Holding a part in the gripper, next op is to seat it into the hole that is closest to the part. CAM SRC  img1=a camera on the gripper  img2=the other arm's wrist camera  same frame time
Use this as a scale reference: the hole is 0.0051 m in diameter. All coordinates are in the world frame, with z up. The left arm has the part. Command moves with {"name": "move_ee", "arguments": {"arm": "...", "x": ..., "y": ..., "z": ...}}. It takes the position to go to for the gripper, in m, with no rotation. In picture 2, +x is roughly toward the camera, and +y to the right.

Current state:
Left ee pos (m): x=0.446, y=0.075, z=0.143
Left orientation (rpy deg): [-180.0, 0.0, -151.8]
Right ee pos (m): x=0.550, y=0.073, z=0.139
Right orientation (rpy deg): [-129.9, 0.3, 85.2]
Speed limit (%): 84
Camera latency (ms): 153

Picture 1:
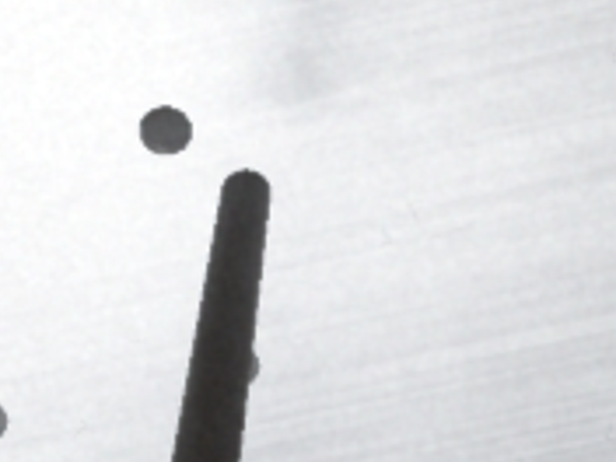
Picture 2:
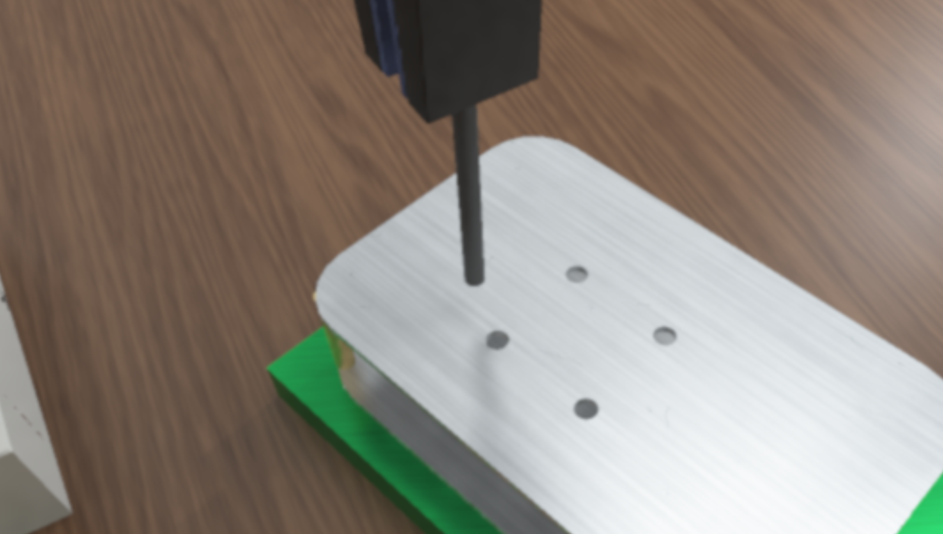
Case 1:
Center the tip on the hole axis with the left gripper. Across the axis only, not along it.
{"name": "move_ee", "arguments": {"arm": "left", "x": 0.453, "y": 0.079, "z": 0.143}}
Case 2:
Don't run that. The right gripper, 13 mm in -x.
{"name": "move_ee", "arguments": {"arm": "right", "x": 0.537, "y": 0.073, "z": 0.139}}
